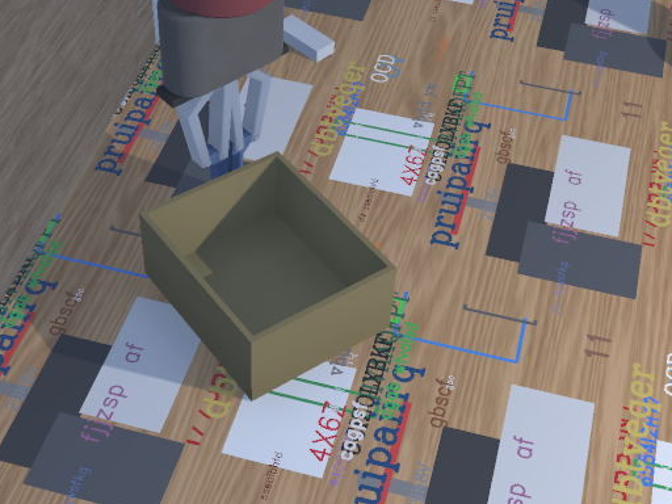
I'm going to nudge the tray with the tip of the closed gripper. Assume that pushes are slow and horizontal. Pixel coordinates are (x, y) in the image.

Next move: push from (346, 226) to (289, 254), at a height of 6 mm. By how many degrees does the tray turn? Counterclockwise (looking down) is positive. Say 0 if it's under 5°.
14
